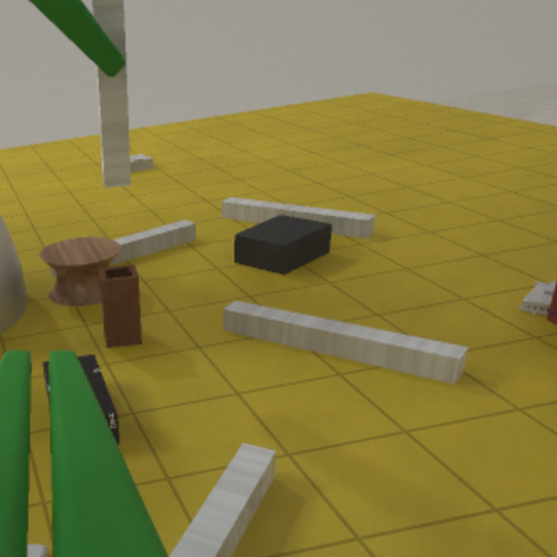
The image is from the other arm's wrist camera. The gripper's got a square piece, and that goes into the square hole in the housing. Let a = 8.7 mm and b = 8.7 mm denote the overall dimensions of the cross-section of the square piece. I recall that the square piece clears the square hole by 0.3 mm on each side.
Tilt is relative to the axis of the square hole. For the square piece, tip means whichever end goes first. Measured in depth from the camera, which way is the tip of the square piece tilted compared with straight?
Away from the camera
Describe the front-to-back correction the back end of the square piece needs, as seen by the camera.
Leaning away from the camera
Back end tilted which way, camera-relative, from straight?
Toward the camera.
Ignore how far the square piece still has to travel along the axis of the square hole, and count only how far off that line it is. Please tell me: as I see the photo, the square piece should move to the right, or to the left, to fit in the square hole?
To the left
